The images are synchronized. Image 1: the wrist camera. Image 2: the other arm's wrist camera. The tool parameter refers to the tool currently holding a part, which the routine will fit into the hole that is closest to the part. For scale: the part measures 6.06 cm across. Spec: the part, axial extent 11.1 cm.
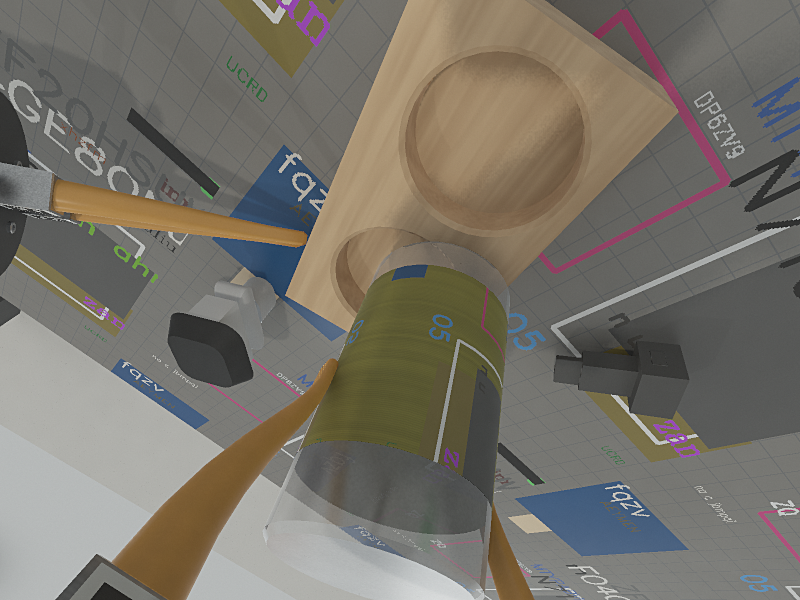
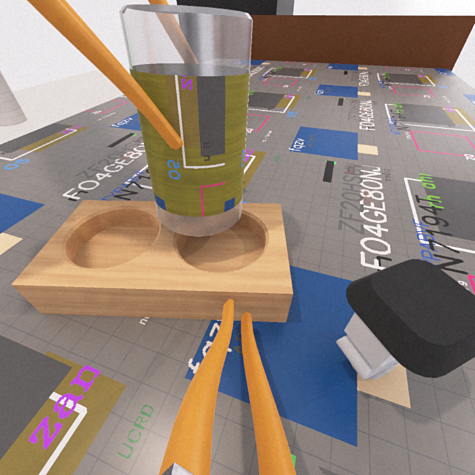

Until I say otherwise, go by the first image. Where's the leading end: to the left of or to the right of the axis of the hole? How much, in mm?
20.0 mm right
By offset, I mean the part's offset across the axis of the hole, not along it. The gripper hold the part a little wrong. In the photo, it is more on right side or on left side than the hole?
Right side
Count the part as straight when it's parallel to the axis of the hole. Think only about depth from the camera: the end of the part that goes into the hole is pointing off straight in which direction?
Toward the camera
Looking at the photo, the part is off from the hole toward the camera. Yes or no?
Yes
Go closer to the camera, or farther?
Farther.
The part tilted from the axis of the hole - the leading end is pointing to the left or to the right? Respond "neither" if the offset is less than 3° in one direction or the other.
left
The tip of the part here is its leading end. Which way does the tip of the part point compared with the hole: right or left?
Left
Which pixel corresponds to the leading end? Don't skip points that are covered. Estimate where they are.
(440, 294)
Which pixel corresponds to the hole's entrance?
(395, 289)
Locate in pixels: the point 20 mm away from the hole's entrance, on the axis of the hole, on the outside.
(381, 316)
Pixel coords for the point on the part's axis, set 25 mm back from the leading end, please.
(429, 336)
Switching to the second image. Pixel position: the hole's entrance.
(221, 235)
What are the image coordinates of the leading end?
(200, 212)
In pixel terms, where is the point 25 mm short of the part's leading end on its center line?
(198, 181)
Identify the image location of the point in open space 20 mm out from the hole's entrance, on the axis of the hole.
(219, 212)
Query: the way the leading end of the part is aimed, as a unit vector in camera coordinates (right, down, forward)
[-0.04, 0.78, 0.62]
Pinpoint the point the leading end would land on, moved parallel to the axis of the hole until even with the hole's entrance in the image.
(201, 219)
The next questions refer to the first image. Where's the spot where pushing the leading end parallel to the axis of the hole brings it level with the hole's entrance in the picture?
(443, 286)
